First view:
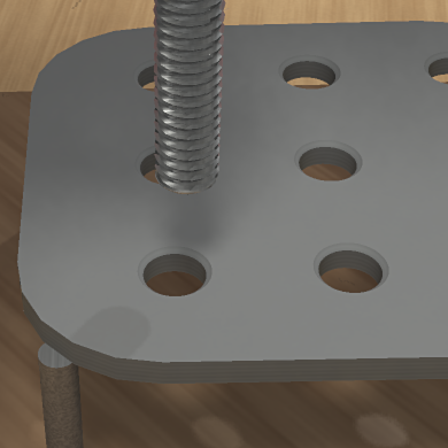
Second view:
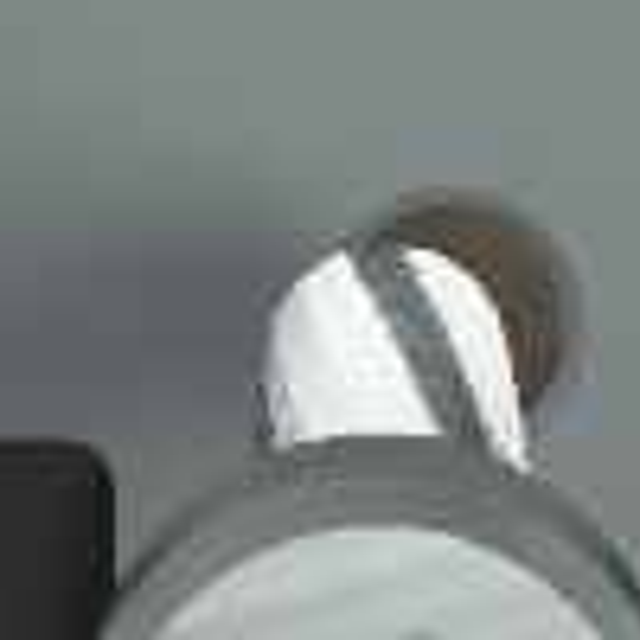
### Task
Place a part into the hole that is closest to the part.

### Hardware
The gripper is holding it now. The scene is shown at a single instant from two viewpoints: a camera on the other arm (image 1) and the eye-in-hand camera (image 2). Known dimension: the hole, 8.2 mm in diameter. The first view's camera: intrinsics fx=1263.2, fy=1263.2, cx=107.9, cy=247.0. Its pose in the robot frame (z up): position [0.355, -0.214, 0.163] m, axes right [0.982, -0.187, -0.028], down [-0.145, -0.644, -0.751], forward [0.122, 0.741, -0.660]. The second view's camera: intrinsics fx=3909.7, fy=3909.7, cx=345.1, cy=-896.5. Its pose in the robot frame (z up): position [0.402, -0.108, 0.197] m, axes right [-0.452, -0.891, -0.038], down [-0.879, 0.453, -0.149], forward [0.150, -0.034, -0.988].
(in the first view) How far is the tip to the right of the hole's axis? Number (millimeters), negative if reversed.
1
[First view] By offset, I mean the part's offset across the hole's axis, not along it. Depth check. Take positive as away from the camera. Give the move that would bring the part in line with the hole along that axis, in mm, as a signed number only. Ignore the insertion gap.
-2
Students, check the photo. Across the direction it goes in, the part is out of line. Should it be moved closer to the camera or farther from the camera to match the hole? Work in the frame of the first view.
Closer
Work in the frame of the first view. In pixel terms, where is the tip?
[186, 175]
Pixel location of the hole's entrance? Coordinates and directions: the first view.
[174, 270]
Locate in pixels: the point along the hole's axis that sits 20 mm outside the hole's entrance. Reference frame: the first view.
[175, 146]
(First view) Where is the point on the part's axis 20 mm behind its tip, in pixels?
[188, 38]
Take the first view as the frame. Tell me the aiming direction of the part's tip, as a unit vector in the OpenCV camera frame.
[0.03, 0.73, 0.68]
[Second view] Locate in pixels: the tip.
[385, 367]
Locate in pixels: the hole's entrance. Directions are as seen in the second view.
[449, 326]
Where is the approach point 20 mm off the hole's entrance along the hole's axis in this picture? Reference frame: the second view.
[442, 431]
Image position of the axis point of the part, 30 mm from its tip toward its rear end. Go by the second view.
[382, 569]
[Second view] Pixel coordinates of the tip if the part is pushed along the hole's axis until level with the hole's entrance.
[397, 298]
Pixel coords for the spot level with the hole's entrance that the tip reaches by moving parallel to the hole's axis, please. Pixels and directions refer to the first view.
[185, 262]
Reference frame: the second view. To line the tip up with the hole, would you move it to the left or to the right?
Right
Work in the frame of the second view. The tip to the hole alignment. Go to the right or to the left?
Right
